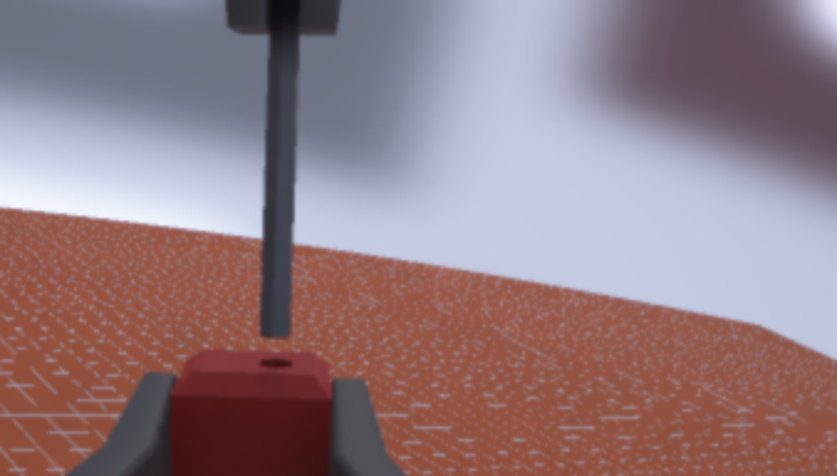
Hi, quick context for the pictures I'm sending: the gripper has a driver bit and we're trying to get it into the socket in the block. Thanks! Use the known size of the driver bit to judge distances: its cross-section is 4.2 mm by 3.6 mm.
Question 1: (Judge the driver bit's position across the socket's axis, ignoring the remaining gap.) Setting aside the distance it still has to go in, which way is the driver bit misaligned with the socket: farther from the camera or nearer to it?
Nearer

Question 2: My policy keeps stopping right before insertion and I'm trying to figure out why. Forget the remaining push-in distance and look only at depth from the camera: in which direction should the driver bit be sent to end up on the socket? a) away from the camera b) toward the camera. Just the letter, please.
a

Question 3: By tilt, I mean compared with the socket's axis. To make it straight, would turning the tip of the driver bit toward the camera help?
No

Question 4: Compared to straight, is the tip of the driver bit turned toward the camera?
Yes

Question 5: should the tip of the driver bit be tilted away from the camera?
yes
